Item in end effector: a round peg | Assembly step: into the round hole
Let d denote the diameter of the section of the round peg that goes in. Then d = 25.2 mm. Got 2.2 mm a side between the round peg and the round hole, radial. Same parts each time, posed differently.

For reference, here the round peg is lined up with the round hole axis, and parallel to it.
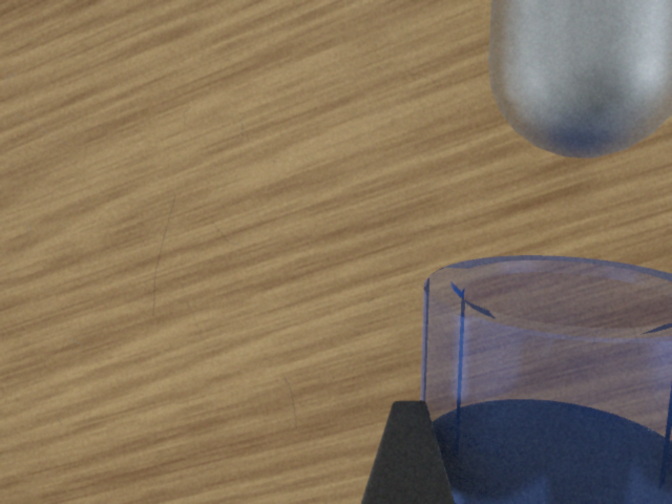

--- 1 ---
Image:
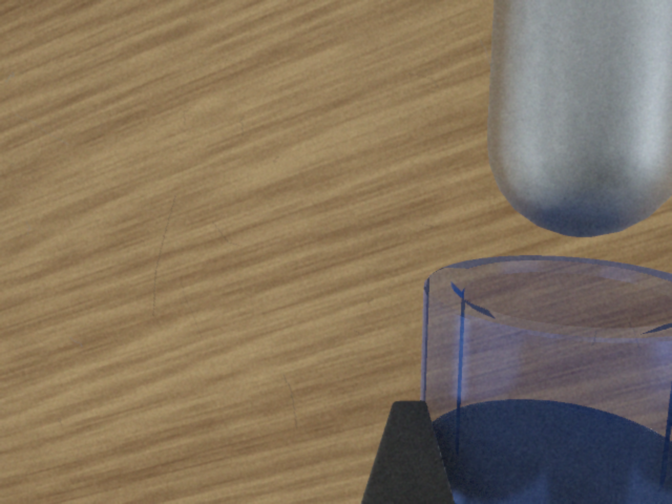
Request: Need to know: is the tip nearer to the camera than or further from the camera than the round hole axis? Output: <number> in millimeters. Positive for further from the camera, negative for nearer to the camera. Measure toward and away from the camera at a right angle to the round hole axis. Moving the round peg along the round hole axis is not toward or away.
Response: -2

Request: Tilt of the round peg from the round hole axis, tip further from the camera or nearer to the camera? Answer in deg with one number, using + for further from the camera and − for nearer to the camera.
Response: -0.1

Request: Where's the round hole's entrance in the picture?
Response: [569, 288]

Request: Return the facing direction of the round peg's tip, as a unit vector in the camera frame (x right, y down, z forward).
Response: [0.00, 0.97, 0.23]

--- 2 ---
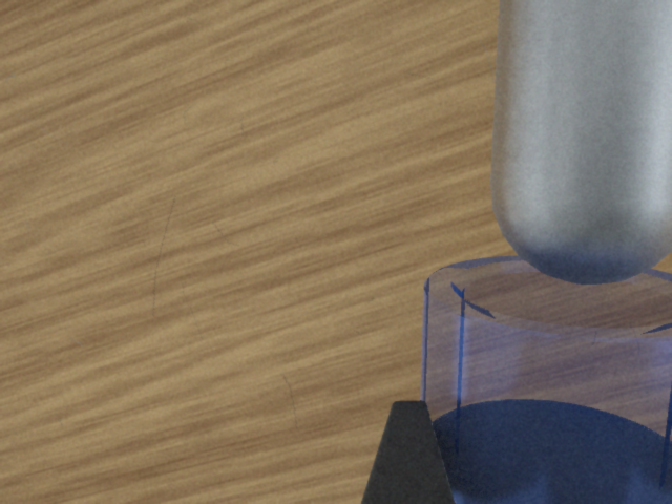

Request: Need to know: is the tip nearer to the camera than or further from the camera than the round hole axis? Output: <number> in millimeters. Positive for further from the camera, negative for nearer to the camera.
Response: -5

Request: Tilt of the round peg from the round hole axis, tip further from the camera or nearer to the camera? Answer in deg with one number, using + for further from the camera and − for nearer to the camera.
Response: 0.1

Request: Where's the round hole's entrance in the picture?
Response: [569, 288]

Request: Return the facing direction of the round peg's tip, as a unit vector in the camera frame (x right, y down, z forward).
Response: [0.00, 0.97, 0.23]

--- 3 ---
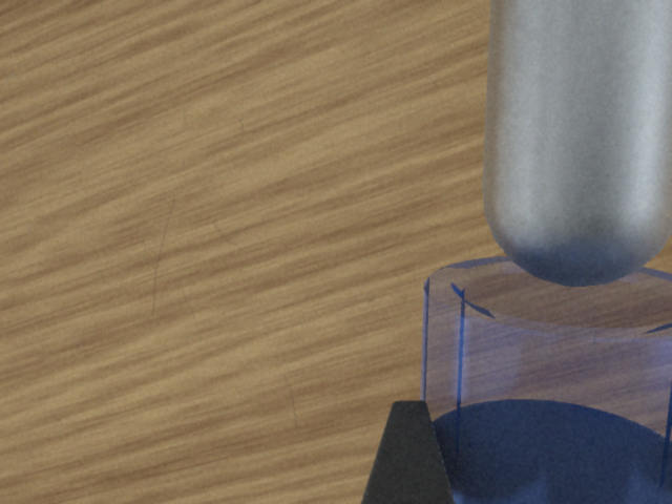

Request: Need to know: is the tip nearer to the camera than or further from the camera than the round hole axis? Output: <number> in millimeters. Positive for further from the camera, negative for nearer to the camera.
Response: -2

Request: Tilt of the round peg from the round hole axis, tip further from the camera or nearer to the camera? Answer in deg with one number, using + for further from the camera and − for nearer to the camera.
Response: 0.1

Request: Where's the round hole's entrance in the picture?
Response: [569, 288]

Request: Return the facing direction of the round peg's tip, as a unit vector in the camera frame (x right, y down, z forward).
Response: [0.00, 0.97, 0.23]

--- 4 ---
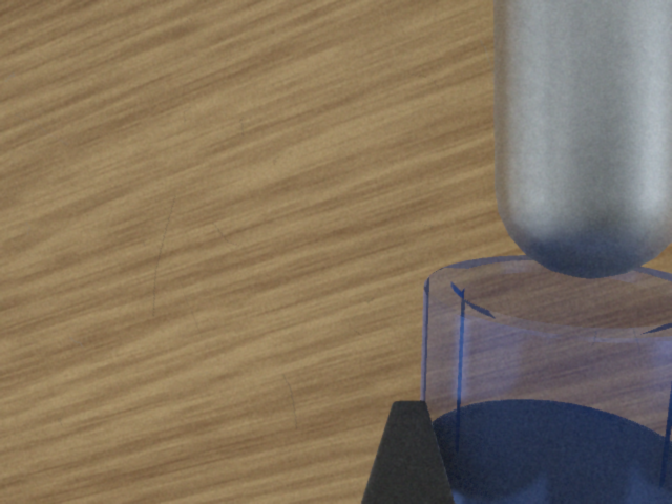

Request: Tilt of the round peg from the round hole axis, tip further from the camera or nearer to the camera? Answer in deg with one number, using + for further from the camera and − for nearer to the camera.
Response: -0.1

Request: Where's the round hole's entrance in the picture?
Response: [569, 288]

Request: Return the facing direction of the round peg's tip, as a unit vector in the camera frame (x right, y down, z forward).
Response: [0.05, 0.98, 0.21]

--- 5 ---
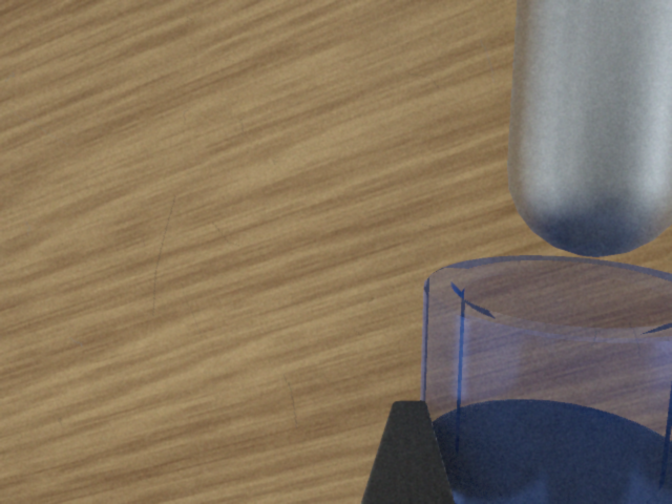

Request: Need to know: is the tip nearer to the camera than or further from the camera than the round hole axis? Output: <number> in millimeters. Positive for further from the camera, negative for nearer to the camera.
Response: 8

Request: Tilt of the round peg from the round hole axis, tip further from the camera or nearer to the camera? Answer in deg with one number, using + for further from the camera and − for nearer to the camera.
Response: 0.0

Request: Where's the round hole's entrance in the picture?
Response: [569, 288]

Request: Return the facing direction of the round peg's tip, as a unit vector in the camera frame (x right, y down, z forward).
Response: [0.00, 0.97, 0.23]

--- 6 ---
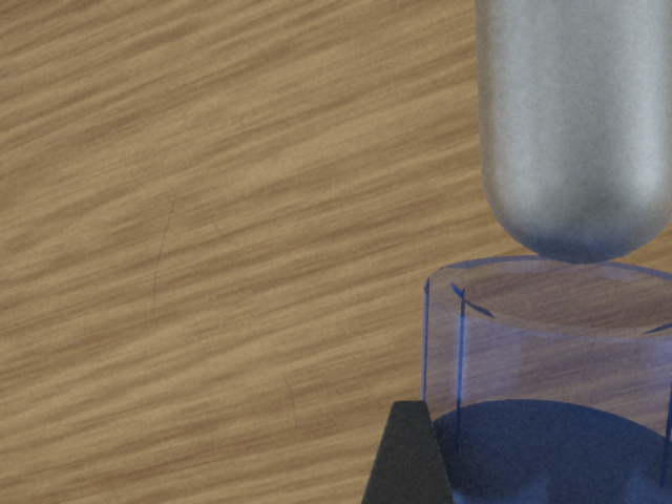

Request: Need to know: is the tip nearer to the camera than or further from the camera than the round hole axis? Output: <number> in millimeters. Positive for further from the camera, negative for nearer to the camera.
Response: -6

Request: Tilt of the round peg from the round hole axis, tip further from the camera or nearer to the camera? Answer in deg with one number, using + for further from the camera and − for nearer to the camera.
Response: -0.6

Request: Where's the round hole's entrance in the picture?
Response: [569, 288]

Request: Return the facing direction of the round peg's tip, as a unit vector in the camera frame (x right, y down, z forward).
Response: [0.07, 0.98, 0.19]

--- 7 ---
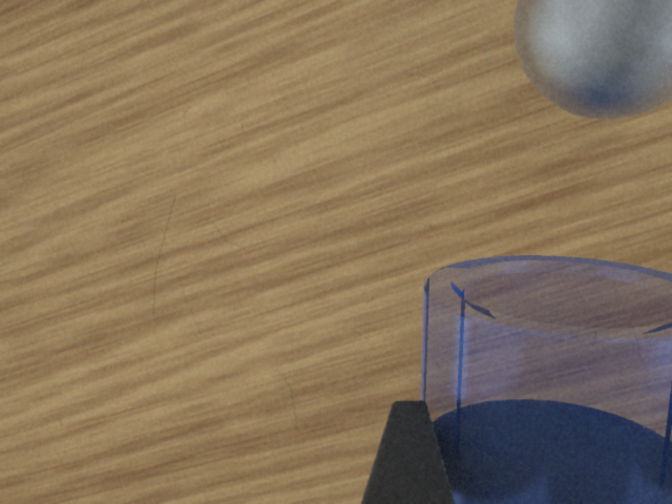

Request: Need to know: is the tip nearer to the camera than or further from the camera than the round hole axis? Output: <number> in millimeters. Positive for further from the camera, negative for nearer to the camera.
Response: 3

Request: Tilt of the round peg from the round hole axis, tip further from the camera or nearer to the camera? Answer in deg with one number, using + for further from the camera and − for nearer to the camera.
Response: 9.9

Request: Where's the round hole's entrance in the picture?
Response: [569, 288]

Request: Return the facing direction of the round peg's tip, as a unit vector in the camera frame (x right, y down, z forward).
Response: [-0.25, 0.85, 0.47]
